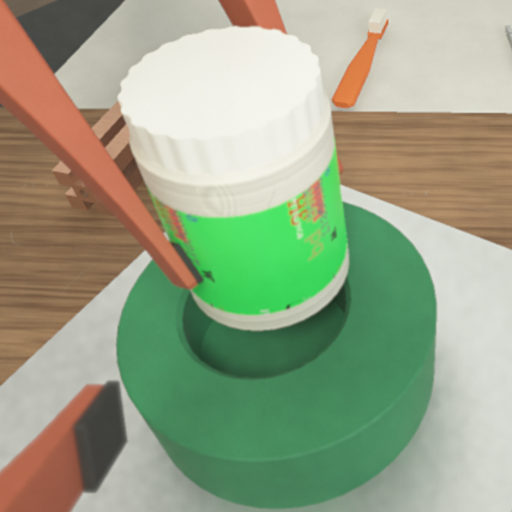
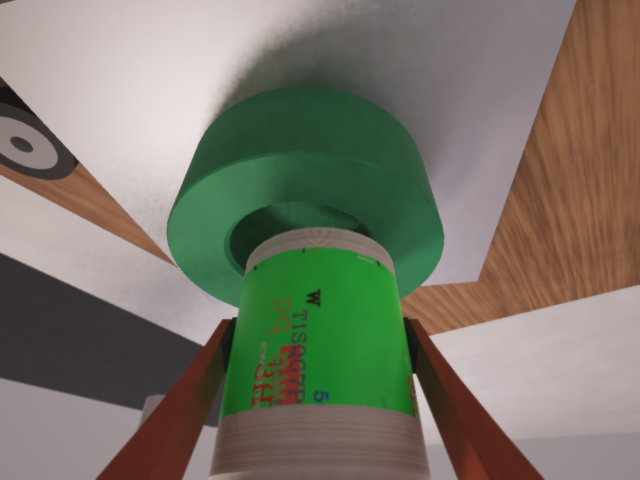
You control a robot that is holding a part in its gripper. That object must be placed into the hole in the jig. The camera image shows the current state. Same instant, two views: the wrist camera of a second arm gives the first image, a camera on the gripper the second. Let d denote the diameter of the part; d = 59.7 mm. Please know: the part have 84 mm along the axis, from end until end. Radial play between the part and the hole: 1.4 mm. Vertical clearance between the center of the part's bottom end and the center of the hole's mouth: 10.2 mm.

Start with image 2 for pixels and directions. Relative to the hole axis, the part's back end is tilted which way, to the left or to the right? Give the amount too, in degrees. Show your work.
Leading end at [319, 272]
50 mm back along its center line: [319, 403]
If it were straight, that would be at [318, 404]
The difference has a component of 0.9 px to the right
At about 3.16 px/mm, that's 0.9 / 3.16 = 0.3 mm
Its back end leans asin(0.3 / 50) = 0° that way
Answer: 0°
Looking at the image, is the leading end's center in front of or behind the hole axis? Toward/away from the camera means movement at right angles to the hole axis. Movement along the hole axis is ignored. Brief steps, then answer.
Image 2: leading end at [319, 272], hole at [300, 256]
Image 1: leading end at [270, 267], hole at [263, 301]
Let g be the gap along the axis, d the offset away from image 2's camera, and s the offset to the right in image 2
s ≈ 8.3 mm
In image 2 it looks 6.1 mm out along the axis: 0.81 g + 0.59 d - 0.02 s = 6.1
In image 1 it looks 11.6 mm out along the axis: 0.62 g - 0.7 d + 0.36 s = 11.6
Solving: g = 10.1 mm, d = -3.3 mm
Answer: in front
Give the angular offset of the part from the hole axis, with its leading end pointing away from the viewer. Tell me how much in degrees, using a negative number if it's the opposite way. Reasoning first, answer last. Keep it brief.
Leading end at [319, 272]
50 mm back along its center line: [319, 403]
If it were straight, that would be at [318, 404]
The difference has a component of 0.7 px toward the viewer
At about 0.76 px/mm, that's 0.7 / 0.76 = 0.9 mm
Its back end leans asin(0.9 / 50) = 1° that way, so its leading end points away from the viewer
Answer: 1
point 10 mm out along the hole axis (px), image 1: [259, 285]
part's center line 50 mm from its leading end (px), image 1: [244, 166]
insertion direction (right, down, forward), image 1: [0.04, 0.68, 0.73]
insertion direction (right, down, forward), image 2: [0.01, -0.78, 0.63]
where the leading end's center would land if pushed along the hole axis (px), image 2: [320, 252]
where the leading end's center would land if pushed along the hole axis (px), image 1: [274, 284]
